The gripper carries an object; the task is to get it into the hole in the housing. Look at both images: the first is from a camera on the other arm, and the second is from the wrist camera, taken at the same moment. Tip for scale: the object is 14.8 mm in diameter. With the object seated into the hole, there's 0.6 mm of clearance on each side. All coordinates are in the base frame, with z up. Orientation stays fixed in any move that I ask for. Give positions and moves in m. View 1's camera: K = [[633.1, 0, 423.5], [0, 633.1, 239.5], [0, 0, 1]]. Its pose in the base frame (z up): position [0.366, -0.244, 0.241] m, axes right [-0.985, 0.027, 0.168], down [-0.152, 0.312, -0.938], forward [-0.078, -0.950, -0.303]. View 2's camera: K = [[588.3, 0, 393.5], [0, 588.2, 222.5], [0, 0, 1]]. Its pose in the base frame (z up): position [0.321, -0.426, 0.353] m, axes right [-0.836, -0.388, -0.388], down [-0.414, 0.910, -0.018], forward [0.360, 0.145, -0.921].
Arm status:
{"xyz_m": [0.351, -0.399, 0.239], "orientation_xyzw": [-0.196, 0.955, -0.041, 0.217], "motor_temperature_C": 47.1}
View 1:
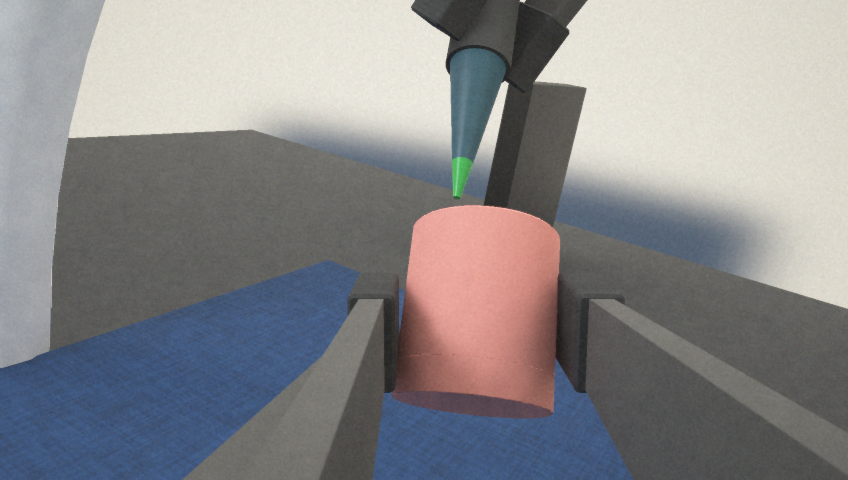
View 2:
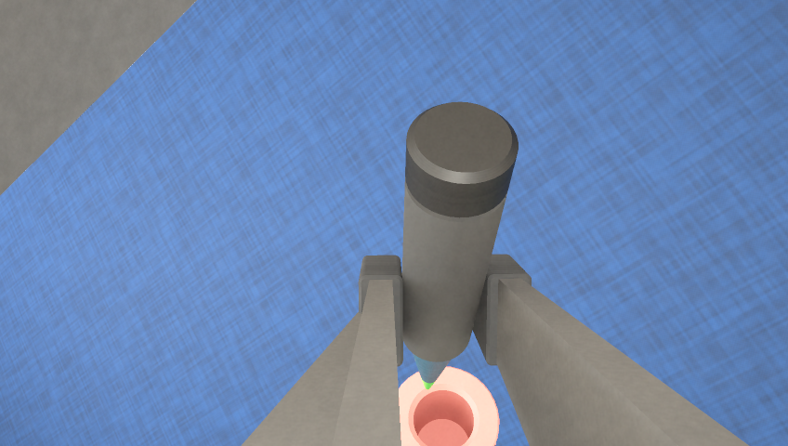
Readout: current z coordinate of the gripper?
0.239 m
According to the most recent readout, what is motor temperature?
47.1 C
